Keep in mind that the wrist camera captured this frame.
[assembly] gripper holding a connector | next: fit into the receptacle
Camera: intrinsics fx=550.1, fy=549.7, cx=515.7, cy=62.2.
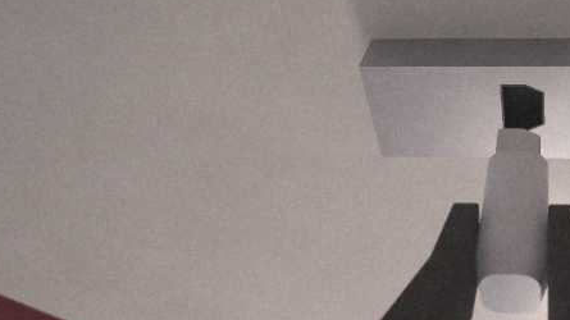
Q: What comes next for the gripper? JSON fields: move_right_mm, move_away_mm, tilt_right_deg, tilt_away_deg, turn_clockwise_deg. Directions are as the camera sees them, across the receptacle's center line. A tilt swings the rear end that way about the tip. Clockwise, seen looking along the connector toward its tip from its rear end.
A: {"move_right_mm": 0.0, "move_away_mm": 0.0, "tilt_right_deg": 0, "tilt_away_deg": 0, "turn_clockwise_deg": 0}
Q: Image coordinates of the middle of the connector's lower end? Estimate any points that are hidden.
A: (520, 150)
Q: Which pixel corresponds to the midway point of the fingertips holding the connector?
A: (514, 234)
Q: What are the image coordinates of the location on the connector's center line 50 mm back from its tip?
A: (511, 286)
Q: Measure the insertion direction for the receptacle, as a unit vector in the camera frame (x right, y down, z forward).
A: [0.05, -0.59, 0.81]
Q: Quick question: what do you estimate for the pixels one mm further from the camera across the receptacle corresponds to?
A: 2.1
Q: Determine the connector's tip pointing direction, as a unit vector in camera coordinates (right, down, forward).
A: [0.05, -0.59, 0.81]
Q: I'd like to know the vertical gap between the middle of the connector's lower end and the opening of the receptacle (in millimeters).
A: 21 mm
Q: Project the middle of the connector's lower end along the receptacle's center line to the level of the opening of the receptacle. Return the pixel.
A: (522, 108)
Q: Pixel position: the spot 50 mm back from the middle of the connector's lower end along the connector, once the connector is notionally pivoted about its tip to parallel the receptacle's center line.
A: (511, 286)
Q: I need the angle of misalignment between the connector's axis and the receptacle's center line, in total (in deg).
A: 0 degrees
